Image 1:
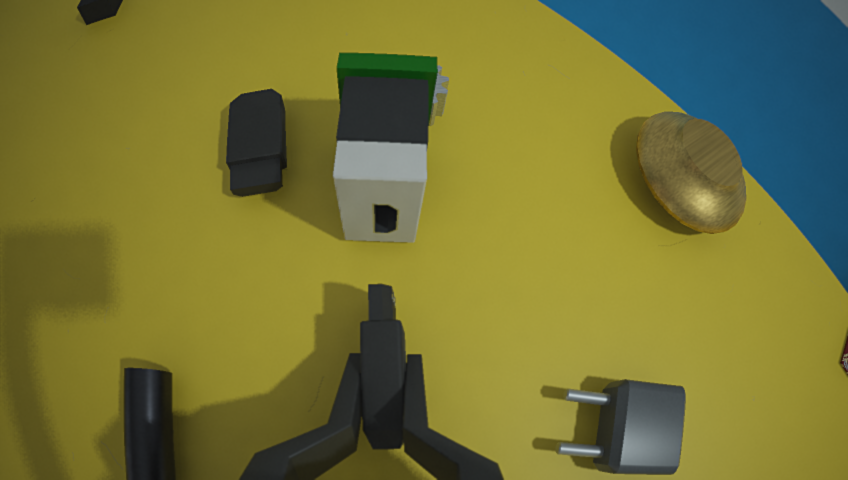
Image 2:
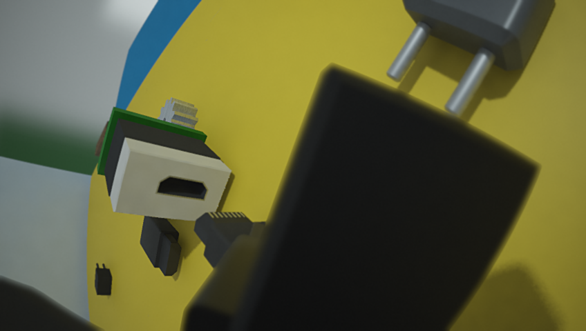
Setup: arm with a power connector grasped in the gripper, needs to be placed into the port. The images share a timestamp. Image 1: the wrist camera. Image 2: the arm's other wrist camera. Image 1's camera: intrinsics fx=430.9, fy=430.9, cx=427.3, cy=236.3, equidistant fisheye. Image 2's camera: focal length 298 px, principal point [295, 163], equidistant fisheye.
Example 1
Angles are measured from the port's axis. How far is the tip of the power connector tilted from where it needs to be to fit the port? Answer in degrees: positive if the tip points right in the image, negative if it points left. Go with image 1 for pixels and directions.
-3°

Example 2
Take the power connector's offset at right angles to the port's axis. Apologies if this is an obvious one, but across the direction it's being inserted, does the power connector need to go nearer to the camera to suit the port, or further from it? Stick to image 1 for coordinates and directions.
nearer

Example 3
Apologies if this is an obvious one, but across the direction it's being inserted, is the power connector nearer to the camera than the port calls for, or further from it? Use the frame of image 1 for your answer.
further

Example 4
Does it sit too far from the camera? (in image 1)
Yes.
